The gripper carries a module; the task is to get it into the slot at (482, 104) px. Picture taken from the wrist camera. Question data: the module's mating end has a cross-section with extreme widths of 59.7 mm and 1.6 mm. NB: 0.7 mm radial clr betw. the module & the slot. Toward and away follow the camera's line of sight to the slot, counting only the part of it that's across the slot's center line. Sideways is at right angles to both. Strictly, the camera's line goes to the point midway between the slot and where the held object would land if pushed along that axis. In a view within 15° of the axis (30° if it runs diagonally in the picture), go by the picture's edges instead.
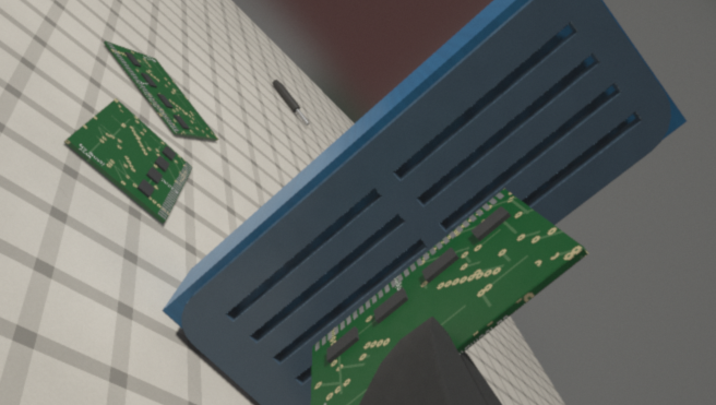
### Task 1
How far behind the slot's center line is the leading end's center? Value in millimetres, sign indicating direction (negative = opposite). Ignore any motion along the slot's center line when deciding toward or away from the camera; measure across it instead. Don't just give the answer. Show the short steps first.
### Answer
Leading end at (407,271), slot at (482,104)
Gap along the axis ≈ 34.2 mm
Pushed straight in, it lands at (400,223)
Its miss has a component of 72.2 px away from the viewer
Scale that way ≈ 3.4 px/mm
Offset = 72.2 / 3.4 = 21.2 mm
Final answer: 21.2
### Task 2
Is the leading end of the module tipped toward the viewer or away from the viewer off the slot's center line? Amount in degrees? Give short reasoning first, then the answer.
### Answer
Leading end at (407,271)
20 mm back along its center line: (421,305)
If it were straight, that would be at (413,310)
The difference has a component of 2.0 px toward the viewer
At about 4.36 px/mm, that's 2.0 / 4.36 = 0.5 mm
Its back end leans asin(0.5 / 20) = 1° that way, so its leading end points away from the viewer
Final answer: 1° away
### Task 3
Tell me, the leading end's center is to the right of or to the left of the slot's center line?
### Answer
left
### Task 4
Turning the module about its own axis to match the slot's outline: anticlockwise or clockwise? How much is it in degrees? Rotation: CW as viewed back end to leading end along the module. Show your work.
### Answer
Across its leading end, its midline runs from (317,345) to (502,193)
Matched to the slot, that would run from (319,347) to (501,191)
So it's rolled about 1° clockwise
Final answer: 1° anticlockwise
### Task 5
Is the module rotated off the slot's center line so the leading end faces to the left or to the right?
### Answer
left
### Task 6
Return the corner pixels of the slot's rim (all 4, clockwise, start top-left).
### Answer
(393,172), (570,22), (577,31), (400,180)
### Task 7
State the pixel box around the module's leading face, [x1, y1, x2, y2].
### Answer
[315, 190, 504, 348]
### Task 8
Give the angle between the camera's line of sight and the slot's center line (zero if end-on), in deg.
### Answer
13
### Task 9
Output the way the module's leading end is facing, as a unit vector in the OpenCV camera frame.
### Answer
[-0.08, -0.28, 0.96]
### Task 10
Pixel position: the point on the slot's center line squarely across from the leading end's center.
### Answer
(510,127)
